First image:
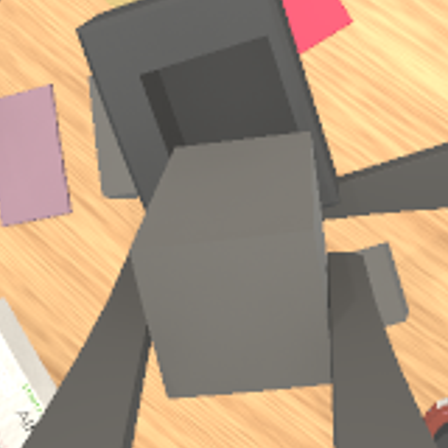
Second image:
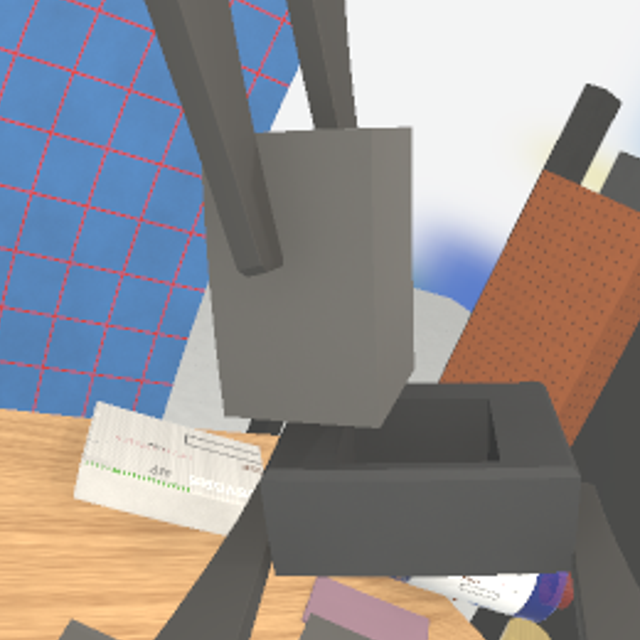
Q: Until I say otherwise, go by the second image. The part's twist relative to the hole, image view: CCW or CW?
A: CW
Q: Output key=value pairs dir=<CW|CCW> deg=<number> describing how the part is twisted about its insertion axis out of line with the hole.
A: dir=CW deg=10
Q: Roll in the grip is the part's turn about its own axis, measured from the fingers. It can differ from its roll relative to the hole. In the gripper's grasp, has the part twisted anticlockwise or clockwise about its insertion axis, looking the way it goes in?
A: Anticlockwise
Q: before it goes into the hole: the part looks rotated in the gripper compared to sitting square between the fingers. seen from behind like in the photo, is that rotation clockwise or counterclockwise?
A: counterclockwise
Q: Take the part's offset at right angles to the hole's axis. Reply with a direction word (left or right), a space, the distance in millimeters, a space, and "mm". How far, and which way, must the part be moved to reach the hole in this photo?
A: right 18.7 mm
